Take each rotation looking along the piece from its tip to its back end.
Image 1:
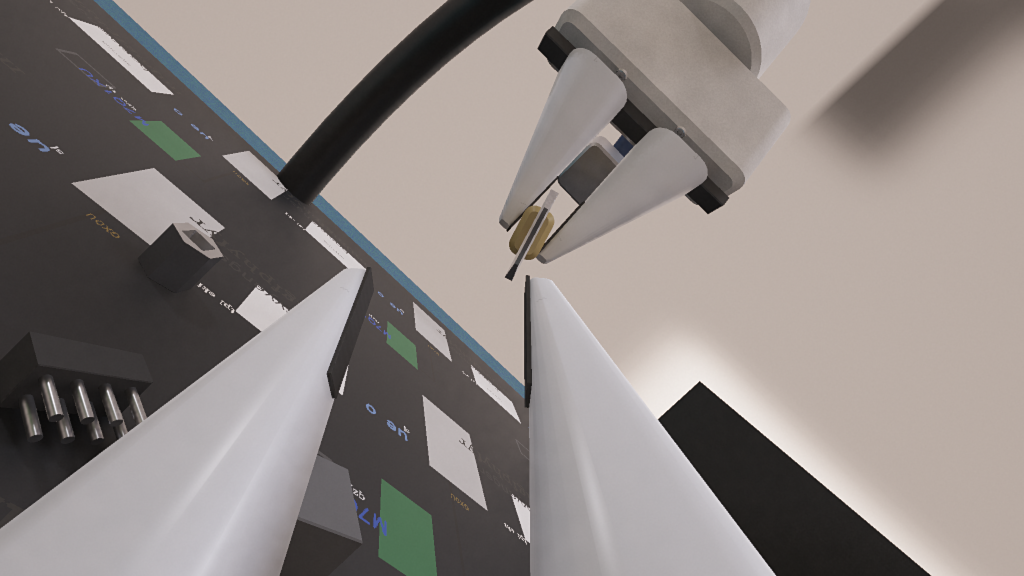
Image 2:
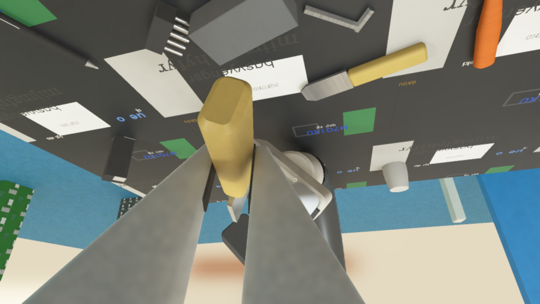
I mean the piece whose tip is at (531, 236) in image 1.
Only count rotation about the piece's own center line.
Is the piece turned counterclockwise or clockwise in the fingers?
Counterclockwise

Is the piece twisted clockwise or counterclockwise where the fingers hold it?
Counterclockwise

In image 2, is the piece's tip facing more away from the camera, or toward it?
Away
